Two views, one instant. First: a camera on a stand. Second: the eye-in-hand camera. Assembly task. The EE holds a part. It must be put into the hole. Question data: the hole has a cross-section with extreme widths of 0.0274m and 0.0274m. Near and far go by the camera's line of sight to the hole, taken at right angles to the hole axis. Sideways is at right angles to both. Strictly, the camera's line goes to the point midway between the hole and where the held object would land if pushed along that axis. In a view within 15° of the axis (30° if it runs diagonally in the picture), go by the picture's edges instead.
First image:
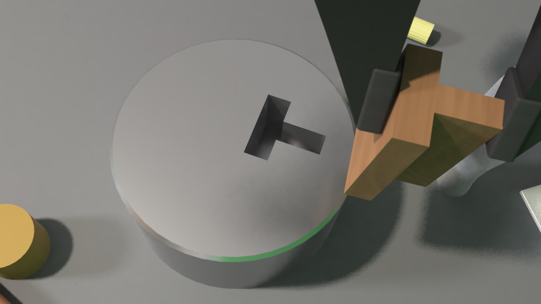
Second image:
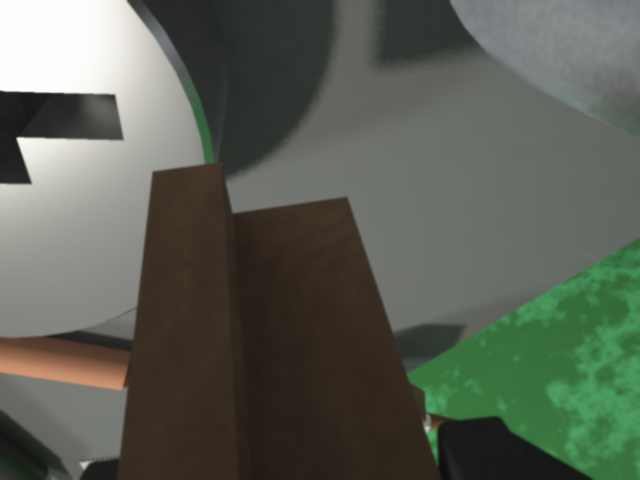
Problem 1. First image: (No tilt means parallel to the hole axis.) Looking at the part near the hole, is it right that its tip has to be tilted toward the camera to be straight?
Yes
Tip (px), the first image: (389, 166)
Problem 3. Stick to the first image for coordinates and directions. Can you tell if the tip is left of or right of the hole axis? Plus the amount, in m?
Right, 0.0379 m
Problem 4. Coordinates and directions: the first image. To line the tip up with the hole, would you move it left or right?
Left
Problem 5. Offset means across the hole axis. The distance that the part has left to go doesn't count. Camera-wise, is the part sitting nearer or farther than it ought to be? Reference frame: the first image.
nearer
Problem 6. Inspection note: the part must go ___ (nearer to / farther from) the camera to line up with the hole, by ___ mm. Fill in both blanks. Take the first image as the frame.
Farther from, 9.3 mm
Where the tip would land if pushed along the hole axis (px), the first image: (377, 186)
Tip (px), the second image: (263, 229)
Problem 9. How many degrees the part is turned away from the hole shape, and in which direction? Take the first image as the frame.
7° counterclockwise
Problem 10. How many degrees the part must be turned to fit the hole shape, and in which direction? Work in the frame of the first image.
7° clockwise
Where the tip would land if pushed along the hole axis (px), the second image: (263, 166)
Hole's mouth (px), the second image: (34, 115)
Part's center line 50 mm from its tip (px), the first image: (446, 108)
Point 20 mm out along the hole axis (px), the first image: (293, 108)
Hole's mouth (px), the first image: (289, 133)
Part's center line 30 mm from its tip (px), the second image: (286, 402)
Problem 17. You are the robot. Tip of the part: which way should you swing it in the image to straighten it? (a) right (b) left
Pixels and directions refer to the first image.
a
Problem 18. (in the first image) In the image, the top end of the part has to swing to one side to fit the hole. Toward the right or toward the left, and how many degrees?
Toward the left, 5°
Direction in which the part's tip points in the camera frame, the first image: [-0.09, 0.31, 0.95]
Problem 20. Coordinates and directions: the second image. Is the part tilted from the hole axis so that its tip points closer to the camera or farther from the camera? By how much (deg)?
Closer, 2 degrees
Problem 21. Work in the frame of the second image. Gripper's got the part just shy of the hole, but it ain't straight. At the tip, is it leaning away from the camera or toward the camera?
Toward
